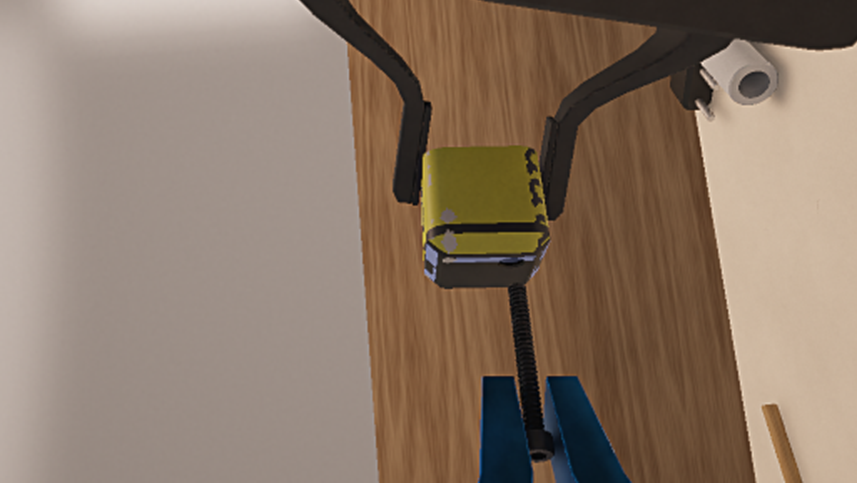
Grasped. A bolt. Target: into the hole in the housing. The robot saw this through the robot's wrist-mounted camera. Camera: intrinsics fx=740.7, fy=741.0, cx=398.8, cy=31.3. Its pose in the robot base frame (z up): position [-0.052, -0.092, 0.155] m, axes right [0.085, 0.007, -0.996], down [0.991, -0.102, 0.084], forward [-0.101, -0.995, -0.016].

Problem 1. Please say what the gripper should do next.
Swing the bolt's rear end 14° away from the camera, pivoting on its tip. Then guide it straight in.
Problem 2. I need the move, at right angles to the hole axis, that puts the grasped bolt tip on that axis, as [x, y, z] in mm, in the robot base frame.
[0.1, -0.2, 0.3]
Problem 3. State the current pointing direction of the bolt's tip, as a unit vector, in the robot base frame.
[-0.70, -0.71, -0.08]
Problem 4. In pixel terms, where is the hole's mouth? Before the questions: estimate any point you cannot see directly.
(511, 262)
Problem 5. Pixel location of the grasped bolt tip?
(516, 287)
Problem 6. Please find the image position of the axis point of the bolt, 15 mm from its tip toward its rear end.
(528, 381)
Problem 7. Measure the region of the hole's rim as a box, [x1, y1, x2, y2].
[499, 258, 523, 267]
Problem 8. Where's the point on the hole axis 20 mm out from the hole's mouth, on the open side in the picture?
(527, 397)
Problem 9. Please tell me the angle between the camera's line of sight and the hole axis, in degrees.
70
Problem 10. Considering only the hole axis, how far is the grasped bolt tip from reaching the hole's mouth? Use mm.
4.1 mm
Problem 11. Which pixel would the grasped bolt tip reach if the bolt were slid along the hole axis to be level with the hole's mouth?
(513, 262)
